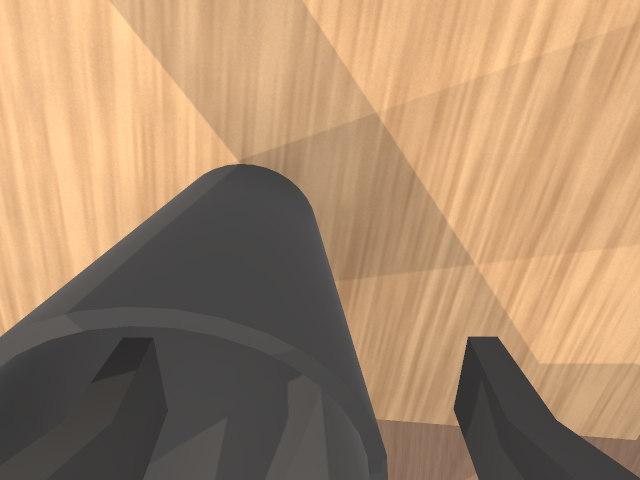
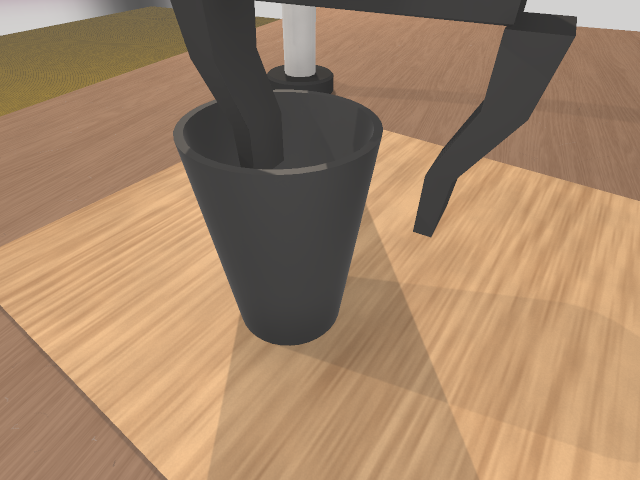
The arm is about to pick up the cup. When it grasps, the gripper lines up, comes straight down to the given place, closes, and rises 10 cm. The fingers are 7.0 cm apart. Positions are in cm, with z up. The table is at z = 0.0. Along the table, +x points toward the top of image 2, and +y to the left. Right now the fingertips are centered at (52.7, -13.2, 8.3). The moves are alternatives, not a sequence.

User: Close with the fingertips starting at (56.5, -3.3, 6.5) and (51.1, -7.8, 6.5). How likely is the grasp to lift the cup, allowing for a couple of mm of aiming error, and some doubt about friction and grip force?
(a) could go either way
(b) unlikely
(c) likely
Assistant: b

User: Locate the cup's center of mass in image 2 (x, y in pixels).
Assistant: (286, 234)

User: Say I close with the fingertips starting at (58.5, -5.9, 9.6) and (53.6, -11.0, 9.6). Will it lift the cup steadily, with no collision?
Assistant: Yes.

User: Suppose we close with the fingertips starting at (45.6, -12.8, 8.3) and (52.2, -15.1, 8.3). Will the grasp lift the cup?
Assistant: No

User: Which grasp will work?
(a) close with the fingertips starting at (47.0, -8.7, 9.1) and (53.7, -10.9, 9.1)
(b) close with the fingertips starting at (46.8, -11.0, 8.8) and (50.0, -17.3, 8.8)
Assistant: (a)

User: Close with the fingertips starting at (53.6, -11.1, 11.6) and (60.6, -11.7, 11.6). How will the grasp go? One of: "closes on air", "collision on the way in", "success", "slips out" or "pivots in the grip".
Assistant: closes on air
